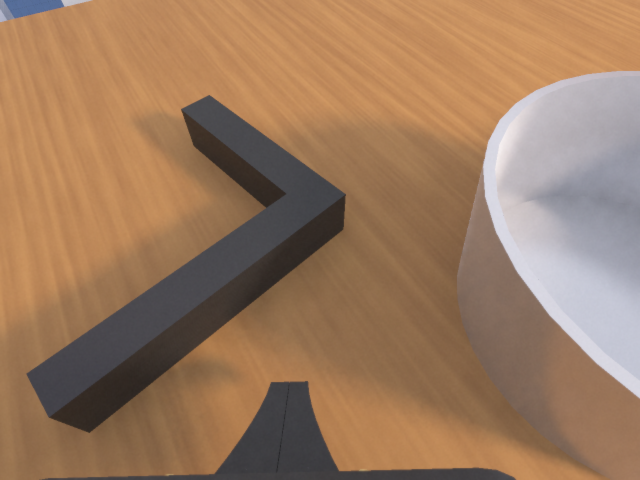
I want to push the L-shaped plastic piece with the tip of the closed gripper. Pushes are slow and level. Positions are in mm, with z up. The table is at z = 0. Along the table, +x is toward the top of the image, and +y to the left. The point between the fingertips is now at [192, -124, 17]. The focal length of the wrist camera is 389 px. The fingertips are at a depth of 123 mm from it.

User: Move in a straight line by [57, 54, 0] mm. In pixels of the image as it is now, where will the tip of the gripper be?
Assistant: [162, 243]

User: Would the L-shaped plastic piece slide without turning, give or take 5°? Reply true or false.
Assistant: false
